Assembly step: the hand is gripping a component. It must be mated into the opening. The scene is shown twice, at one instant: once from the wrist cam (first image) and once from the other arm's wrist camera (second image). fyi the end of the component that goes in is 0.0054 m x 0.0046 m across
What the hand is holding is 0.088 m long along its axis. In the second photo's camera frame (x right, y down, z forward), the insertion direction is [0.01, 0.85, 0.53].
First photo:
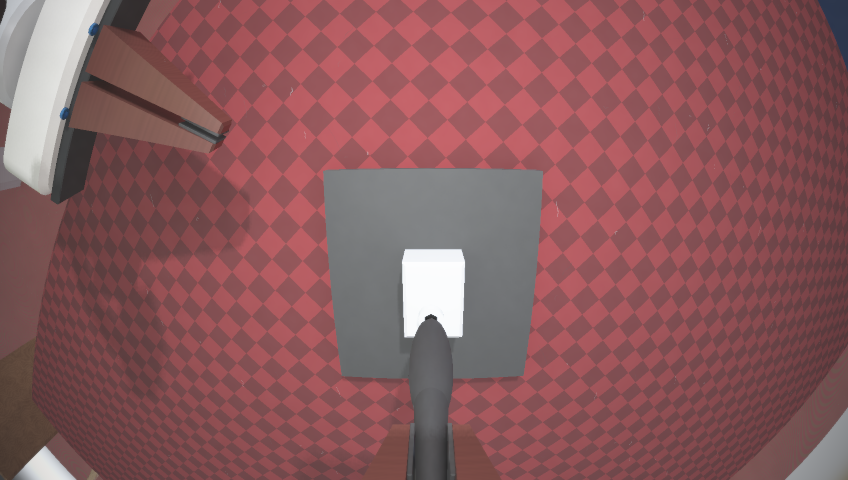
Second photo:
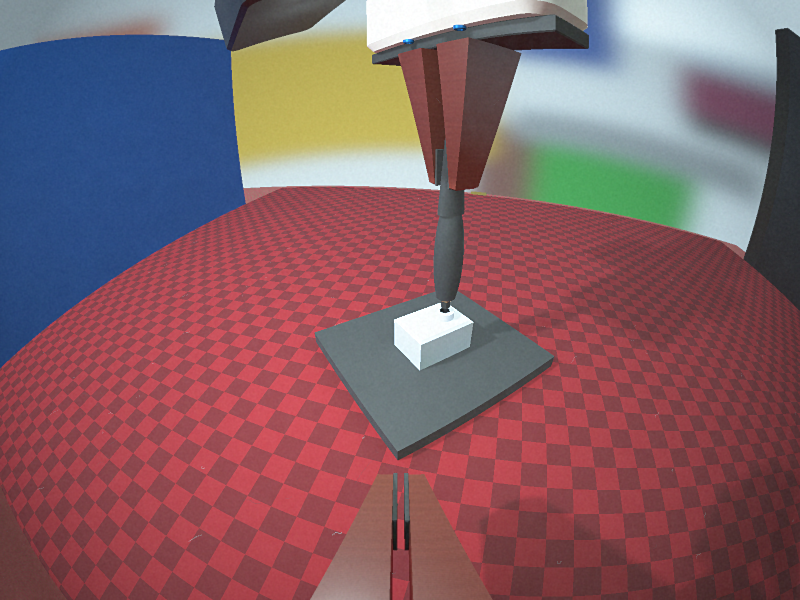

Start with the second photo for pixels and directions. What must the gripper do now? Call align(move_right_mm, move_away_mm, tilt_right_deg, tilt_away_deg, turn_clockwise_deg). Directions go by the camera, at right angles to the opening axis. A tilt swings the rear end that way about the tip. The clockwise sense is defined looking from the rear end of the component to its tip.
align(-0.1, 0.0, 0, 0, 0)
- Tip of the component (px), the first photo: (430, 323)
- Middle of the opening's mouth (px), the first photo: (430, 320)
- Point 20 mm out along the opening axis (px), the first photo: (430, 345)
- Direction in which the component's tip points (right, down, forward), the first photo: [0.00, -0.24, 0.97]
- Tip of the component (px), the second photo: (445, 306)
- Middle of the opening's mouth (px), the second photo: (444, 310)
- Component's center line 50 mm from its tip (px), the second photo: (450, 217)
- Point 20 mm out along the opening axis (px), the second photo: (447, 278)
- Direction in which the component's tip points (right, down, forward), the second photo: [0.01, 0.85, 0.53]
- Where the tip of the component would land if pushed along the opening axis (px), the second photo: (444, 310)
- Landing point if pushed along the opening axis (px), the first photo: (430, 320)

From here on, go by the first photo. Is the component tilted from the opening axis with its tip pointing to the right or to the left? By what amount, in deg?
0°
